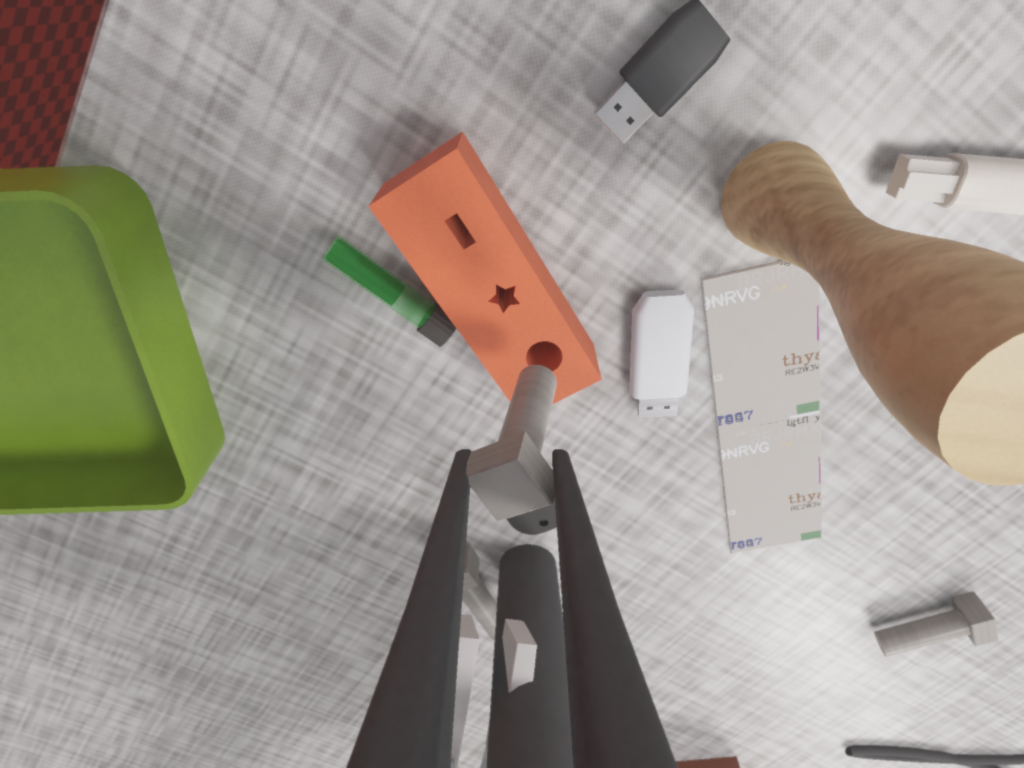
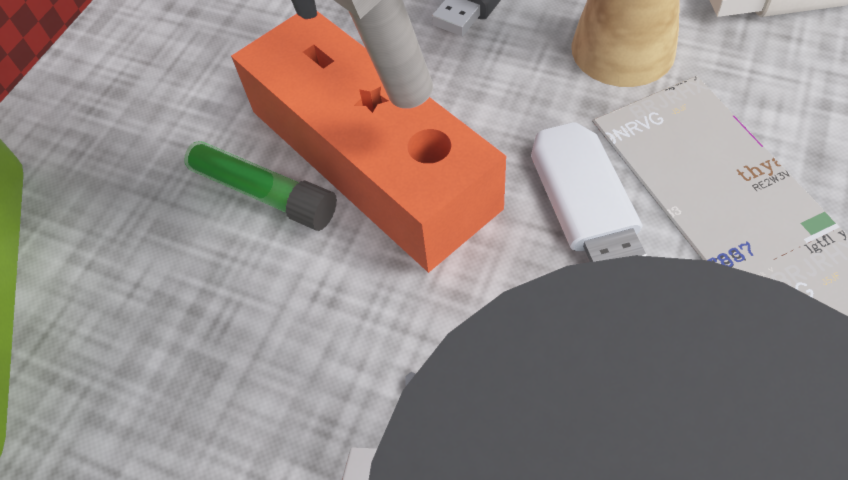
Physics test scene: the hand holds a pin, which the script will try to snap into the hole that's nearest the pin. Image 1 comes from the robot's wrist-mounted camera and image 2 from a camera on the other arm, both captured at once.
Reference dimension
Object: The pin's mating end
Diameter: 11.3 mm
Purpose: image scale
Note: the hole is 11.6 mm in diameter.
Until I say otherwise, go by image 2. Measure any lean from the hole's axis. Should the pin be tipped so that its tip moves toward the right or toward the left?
Its tip should move toward the left.

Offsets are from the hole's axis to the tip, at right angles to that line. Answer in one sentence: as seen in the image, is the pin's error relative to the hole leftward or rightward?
Its error is leftward.

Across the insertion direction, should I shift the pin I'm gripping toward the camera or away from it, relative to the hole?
I should shift it toward the camera.

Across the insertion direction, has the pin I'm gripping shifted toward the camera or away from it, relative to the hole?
It has shifted away from the camera.

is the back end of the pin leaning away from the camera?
no

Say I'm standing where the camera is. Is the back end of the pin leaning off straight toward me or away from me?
Toward
